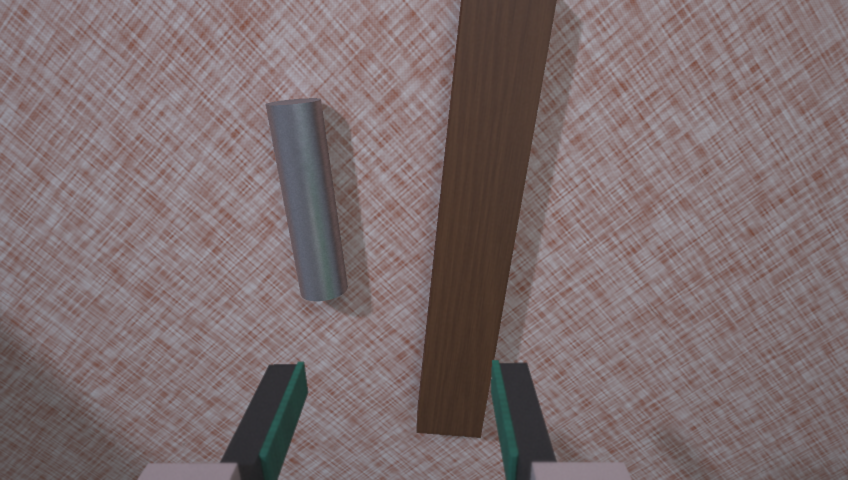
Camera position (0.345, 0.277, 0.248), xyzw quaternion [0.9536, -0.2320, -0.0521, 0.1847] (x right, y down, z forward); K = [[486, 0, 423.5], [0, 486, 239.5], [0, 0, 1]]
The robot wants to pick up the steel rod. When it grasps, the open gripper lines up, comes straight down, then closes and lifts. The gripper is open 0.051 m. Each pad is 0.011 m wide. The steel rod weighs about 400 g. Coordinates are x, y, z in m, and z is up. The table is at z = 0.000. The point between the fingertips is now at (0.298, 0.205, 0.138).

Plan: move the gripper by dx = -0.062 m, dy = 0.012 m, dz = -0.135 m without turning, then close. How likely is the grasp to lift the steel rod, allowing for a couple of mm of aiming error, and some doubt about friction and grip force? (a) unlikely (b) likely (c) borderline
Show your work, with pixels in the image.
Open fingertips: (258, 246) and (350, 245)
Their height above the table: 0.003 m
Way in: clear.
The fingers overlap it by 0.022 m from their tips.
Width at the pads: 0.025 m
Once gripped, the pads press on it head-on.
Weight: about 400 g
Center of mass: (310, 202), 0.027 m horizontally from the middle of where it's gripped
The pads can hold that.
Answer: b

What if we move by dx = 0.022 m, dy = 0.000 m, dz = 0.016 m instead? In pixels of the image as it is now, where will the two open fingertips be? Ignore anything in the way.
(369, 383) and (584, 382)

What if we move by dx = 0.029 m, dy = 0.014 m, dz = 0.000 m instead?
(372, 295) and (572, 294)
